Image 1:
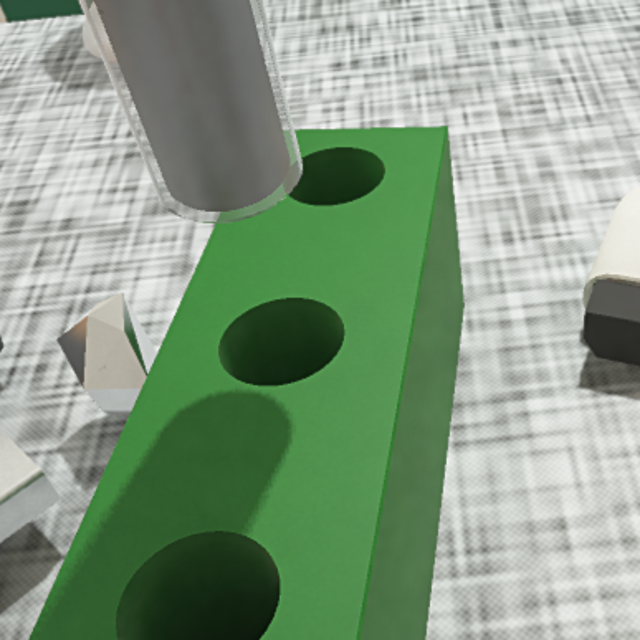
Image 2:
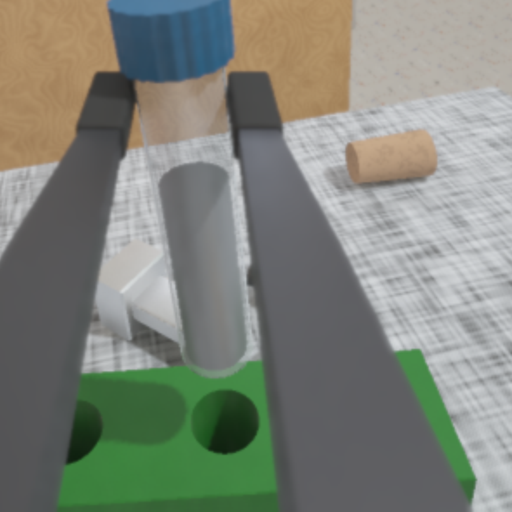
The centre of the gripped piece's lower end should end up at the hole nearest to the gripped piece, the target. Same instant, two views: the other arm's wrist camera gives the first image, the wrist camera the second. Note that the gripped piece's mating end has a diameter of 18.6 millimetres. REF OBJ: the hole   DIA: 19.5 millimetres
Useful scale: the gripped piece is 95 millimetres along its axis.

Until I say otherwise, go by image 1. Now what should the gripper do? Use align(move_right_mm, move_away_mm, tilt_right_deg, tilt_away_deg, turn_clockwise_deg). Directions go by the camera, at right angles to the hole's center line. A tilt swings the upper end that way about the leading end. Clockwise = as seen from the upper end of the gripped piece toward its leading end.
align(0.1, 0.1, 0, 1, 0)
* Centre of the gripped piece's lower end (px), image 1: [232, 183]
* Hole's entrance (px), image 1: [281, 339]
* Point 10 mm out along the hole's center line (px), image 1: [266, 290]
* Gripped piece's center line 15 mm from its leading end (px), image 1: [197, 74]
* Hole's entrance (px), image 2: [224, 420]
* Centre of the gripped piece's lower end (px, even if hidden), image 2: [217, 349]
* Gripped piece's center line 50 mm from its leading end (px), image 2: [195, 191]
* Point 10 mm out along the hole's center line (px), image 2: [222, 396]
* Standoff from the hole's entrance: 28 mm
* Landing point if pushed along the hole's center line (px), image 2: [224, 420]
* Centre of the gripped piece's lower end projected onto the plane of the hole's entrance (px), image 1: [281, 340]
